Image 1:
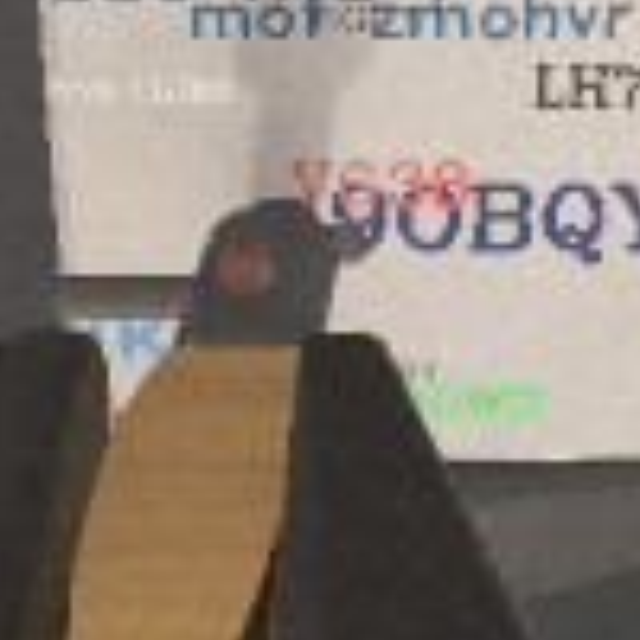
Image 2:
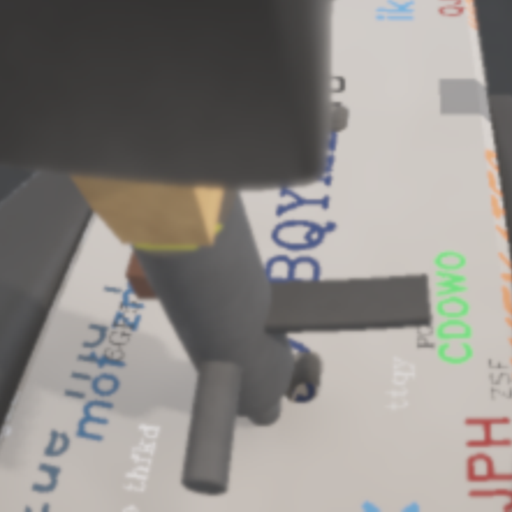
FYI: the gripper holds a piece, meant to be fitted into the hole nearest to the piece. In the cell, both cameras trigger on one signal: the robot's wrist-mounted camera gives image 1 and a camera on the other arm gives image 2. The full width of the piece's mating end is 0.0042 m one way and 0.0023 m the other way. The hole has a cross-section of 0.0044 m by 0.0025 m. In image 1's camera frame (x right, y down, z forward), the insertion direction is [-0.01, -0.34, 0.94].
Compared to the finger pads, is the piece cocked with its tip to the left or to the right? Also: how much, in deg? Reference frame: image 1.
Right, 2 deg
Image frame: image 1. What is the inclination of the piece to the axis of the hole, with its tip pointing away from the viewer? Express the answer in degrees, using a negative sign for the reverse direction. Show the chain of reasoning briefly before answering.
If it were straight, the piece would be seen about 28° from end-on
It's seen about 24° from end-on
Its back end leans 28 - 24 = 4° toward the viewer, so its tip points away from the viewer
Answer: 4
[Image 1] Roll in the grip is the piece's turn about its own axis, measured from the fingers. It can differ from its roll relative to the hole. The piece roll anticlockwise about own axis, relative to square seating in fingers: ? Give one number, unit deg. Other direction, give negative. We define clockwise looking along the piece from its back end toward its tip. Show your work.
Across its tip, its midline runs from (244, 217) to (318, 216)
Square in the fingers, that would run from (244, 216) to (318, 218)
So it's rolled about 2° anticlockwise
Answer: 2
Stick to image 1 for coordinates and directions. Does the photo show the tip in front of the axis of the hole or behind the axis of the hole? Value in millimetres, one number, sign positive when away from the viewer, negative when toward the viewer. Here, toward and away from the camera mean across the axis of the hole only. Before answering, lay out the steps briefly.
Image 1: tip at (281, 217), hole at (330, 244)
Image 2: tip at (265, 400), hole at (301, 375)
Let g be the gap along the axis, d the offset away from image 1's camera, and s the offset to the right in image 1
s ≈ -2.9 mm
In image 1 it looks -1.3 mm out along the axis: 0.48 g + 0.87 d + 0.02 s = -1.3
In image 2 it looks -1.4 mm out along the axis: 0.53 g - 0.3 d + 0.8 s = -1.4
Solving: g = 0.7 mm, d = -1.8 mm
Answer: -1.8
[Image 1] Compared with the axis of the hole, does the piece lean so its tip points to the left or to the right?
Right
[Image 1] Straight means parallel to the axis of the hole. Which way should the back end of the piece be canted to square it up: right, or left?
It should be canted right.
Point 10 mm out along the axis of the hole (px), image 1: (322, 337)
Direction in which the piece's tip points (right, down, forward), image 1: [0.03, -0.26, 0.97]
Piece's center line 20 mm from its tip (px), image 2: (180, 203)
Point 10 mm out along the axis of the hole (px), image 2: (287, 290)
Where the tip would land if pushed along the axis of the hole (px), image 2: (266, 405)
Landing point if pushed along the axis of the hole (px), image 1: (282, 211)
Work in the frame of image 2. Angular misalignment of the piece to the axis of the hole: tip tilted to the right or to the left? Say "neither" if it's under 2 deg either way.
Right
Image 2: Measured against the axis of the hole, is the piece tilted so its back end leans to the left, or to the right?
Left
